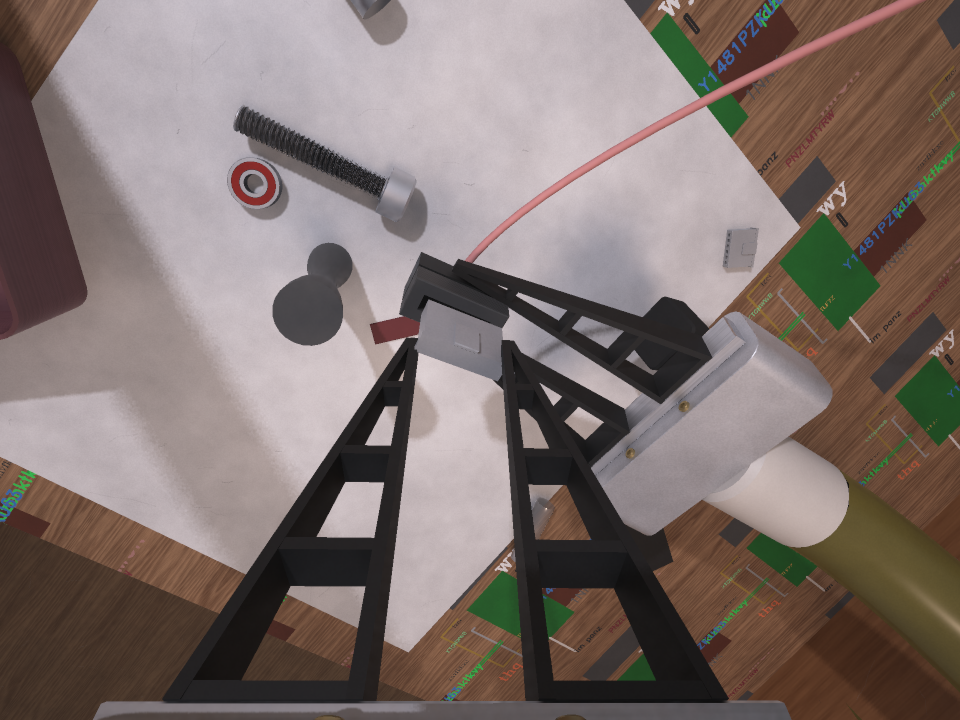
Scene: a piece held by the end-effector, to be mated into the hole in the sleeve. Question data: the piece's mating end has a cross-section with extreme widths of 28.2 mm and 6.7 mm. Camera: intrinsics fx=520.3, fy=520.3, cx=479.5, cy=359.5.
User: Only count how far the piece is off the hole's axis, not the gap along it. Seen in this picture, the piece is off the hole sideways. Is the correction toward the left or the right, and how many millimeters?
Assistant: Toward the left, 3 mm
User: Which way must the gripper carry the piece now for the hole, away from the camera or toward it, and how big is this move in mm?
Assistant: Away from the camera, 10 mm.
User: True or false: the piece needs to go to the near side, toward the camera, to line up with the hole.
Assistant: False
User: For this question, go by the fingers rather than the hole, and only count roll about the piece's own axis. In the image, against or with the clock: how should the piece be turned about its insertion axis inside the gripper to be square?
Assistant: against the clock
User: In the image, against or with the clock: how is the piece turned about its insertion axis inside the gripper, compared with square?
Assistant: with the clock
